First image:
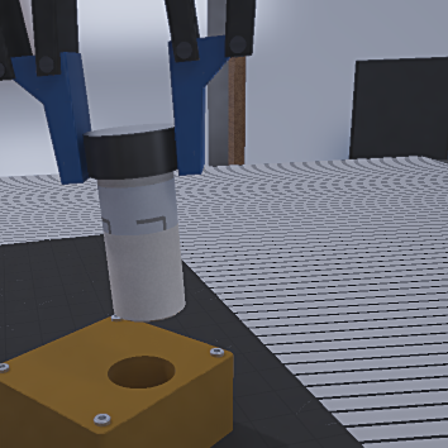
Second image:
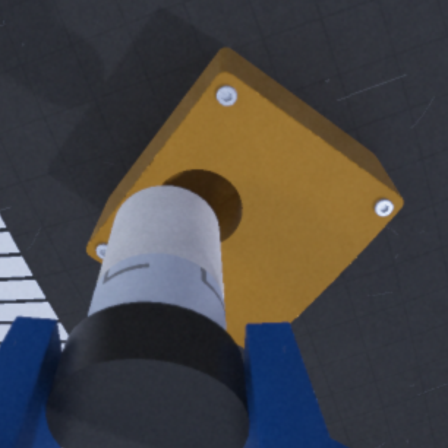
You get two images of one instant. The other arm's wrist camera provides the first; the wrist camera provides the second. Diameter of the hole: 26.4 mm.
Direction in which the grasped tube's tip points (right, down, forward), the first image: [0.09, 0.94, 0.34]
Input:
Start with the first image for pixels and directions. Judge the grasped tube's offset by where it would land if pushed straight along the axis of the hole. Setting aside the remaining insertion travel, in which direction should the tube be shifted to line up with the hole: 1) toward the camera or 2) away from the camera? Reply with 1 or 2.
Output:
2
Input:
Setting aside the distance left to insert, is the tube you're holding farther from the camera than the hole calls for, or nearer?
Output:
Nearer
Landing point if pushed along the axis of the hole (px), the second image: x=177, y=180
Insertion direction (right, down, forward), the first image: [0.04, 0.94, 0.35]
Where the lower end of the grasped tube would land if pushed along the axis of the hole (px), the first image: x=153, y=384
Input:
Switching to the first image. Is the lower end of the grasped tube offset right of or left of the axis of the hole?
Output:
Right
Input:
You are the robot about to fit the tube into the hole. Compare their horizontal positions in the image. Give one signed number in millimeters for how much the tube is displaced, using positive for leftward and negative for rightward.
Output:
-4.3 mm
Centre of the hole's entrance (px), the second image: x=197, y=209
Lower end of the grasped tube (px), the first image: x=149, y=309
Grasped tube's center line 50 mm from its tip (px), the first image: x=134, y=167
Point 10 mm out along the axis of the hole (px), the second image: x=195, y=226
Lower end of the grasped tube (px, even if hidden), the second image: x=166, y=230
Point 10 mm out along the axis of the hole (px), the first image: x=140, y=348
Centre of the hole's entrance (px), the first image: x=141, y=371
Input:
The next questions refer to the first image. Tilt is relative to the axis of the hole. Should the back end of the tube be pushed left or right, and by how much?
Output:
Right, 3°
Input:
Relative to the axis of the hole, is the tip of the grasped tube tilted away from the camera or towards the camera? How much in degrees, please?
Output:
Towards, 1 deg
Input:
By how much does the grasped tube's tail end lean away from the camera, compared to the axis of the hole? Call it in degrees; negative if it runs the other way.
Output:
1
